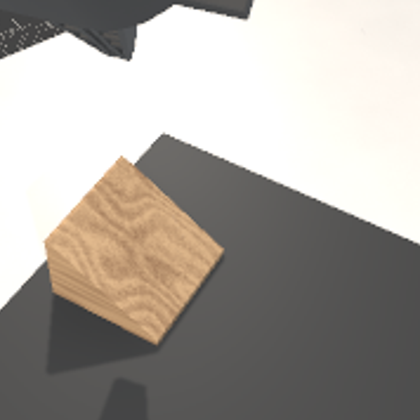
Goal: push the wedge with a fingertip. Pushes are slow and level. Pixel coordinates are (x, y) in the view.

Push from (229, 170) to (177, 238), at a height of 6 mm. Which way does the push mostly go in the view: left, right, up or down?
down

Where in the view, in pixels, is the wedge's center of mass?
(124, 248)

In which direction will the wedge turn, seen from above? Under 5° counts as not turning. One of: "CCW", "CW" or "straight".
CW
